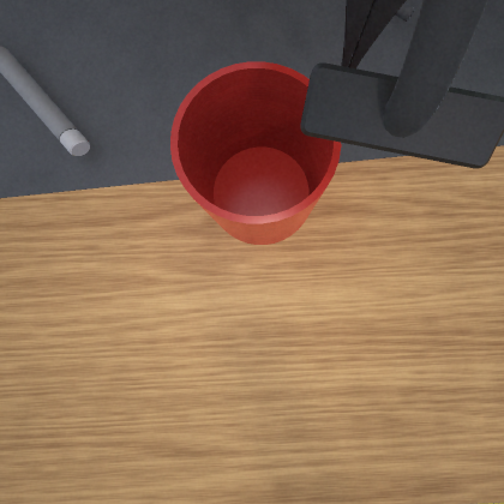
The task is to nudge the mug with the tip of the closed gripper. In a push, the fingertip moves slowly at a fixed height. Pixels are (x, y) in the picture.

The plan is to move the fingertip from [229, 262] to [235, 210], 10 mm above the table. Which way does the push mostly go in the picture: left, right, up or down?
up

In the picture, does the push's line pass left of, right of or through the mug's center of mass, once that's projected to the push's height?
Left of it

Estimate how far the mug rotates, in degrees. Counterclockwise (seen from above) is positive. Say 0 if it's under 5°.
-8
